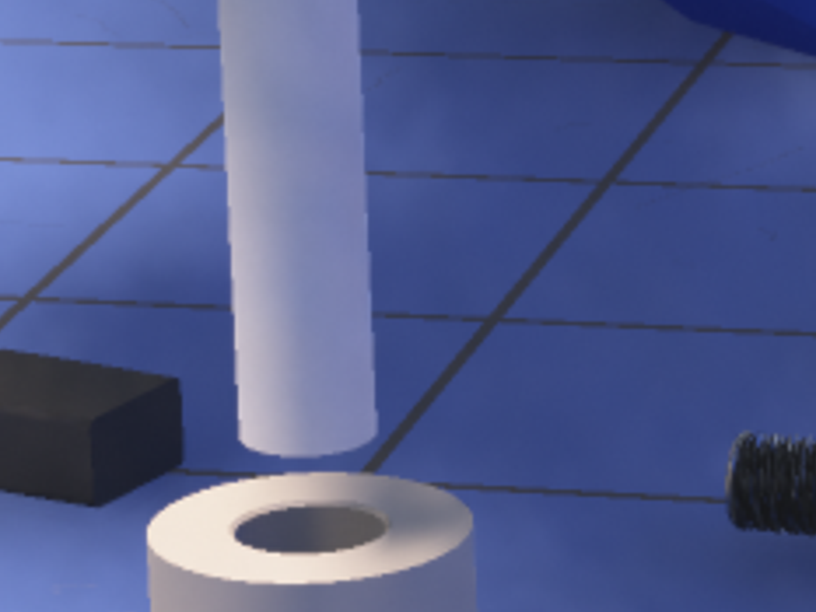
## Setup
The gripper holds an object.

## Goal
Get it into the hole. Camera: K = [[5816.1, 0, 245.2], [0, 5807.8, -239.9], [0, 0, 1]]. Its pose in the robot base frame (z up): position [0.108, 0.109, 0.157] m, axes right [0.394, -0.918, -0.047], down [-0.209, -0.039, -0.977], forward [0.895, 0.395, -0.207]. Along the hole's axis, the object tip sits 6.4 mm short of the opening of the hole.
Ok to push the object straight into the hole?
Yes. It's lined up and straight, so slide it straight in.
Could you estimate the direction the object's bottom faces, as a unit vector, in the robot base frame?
[0.00, 0.00, -1.00]
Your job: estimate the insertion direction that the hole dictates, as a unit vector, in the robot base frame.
[0.00, 0.00, -1.00]
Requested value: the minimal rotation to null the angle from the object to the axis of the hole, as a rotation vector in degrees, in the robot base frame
[0, 0, 0]
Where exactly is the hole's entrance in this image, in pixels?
x=309, y=526
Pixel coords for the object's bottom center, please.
x=308, y=433
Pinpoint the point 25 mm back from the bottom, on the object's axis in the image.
x=291, y=67
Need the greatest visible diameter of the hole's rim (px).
152 px
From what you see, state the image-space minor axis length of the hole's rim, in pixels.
51 px
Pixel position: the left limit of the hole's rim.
x=234, y=530
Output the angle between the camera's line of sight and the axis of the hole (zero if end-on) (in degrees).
70°
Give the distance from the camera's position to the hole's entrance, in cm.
38.7 cm
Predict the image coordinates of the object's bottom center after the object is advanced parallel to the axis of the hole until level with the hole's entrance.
x=312, y=526
